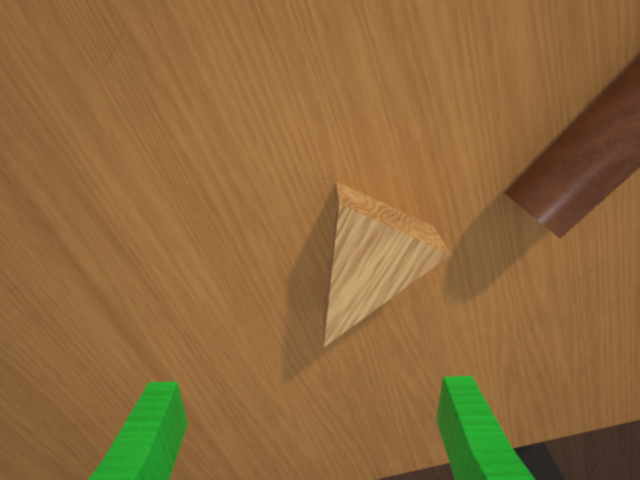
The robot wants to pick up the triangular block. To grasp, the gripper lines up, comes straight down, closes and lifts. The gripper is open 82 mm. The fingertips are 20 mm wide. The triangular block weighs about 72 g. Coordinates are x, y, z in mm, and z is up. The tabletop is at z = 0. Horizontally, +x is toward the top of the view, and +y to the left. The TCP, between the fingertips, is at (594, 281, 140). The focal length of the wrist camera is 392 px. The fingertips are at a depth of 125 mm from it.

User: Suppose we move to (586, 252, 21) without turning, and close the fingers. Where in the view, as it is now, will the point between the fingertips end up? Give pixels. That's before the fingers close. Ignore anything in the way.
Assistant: (361, 249)

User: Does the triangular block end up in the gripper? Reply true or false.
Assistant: false

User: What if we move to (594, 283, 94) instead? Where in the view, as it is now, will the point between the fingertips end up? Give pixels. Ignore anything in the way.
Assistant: (308, 312)

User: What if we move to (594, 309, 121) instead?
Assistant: (233, 359)

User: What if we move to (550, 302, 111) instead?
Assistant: (264, 418)
